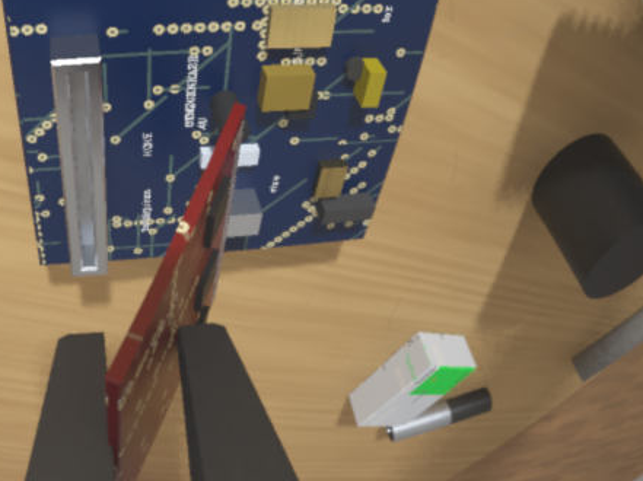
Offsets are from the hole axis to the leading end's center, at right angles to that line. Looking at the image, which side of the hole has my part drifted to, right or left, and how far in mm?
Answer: Right, 21.1 mm
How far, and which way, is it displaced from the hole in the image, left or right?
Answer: 21.1 mm right
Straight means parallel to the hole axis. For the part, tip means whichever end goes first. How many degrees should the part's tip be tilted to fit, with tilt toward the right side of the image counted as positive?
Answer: -28°
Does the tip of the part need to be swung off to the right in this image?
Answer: No.
